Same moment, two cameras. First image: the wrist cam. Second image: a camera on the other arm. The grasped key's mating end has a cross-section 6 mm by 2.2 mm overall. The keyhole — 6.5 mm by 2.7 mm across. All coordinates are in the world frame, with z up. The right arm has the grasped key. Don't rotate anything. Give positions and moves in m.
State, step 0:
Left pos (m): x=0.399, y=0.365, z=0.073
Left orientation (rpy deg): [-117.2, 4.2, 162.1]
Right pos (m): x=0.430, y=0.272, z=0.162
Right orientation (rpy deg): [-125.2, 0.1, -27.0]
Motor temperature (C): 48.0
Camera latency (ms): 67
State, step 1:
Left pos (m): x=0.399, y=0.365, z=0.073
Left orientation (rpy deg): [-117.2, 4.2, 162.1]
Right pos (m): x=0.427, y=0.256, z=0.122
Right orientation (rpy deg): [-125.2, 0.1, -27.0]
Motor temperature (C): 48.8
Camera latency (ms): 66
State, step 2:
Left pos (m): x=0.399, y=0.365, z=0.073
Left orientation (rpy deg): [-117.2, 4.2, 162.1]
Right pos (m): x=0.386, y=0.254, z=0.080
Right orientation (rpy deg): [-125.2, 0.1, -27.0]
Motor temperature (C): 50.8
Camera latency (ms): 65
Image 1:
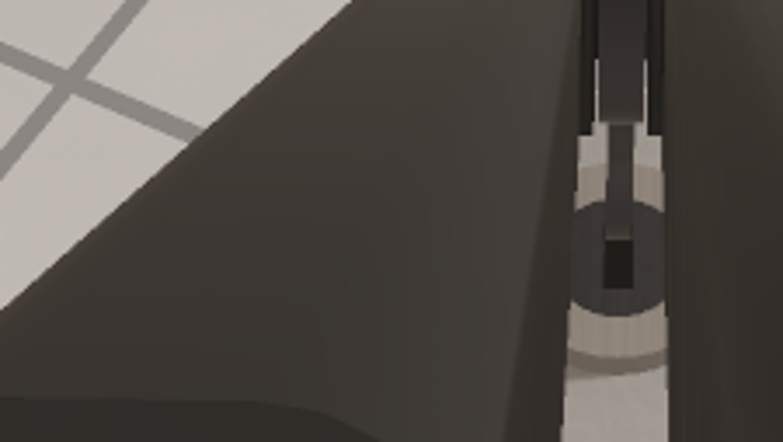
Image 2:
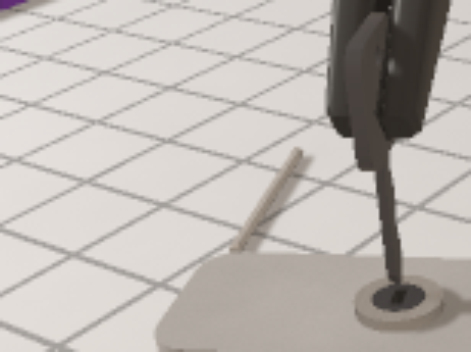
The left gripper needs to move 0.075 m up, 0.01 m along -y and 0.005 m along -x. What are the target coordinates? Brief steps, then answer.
Now at x=0.399, y=0.365, z=0.073
Move by x=-0.005, y=-0.010, z=0.075
x: 0.399 - 0.005 = 0.394
y: 0.365 - 0.010 = 0.355
z: 0.073 + 0.075 = 0.148
Answer: x=0.394, y=0.355, z=0.148

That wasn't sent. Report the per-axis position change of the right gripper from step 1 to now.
x=-0.041, y=-0.002, z=-0.042
